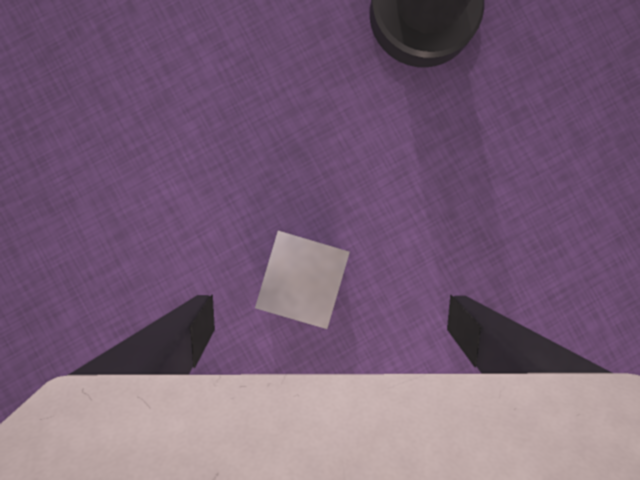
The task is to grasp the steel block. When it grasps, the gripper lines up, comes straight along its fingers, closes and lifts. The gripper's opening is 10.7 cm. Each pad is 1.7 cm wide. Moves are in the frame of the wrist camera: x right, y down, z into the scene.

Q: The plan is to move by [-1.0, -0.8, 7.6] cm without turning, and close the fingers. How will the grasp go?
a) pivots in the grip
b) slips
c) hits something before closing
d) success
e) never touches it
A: b
